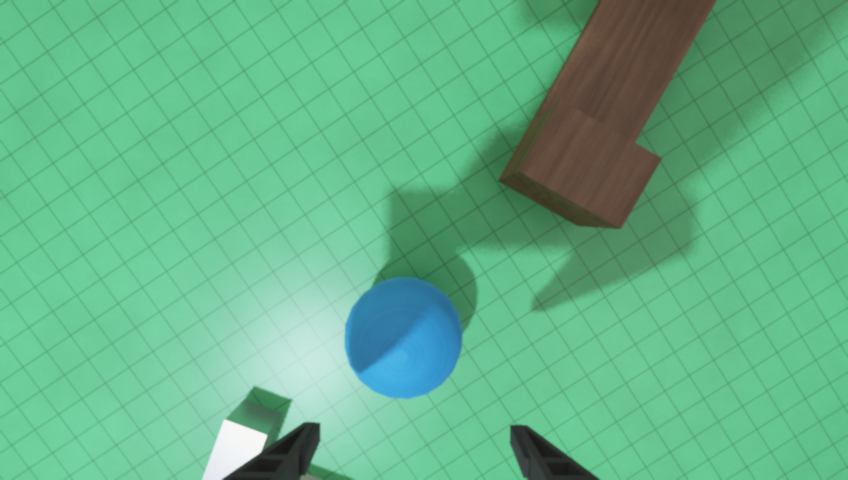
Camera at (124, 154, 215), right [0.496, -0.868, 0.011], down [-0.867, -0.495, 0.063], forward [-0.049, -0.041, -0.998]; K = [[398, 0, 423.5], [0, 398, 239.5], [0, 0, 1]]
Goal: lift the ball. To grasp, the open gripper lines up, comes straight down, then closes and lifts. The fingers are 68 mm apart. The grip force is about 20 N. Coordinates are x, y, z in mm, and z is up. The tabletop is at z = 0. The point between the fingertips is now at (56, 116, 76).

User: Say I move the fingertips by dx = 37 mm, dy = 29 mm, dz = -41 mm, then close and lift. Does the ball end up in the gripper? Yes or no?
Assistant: No

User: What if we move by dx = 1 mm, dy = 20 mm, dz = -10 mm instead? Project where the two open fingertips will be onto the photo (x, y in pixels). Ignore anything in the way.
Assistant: (282, 390) and (460, 392)

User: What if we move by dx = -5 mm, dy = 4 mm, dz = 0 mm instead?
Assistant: (304, 436) and (493, 439)

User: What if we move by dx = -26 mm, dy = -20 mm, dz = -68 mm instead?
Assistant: (362, 420) and (488, 422)

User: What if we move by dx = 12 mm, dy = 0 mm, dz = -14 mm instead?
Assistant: (344, 385) and (516, 388)

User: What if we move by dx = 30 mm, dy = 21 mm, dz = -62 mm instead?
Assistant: (342, 295) and (475, 298)
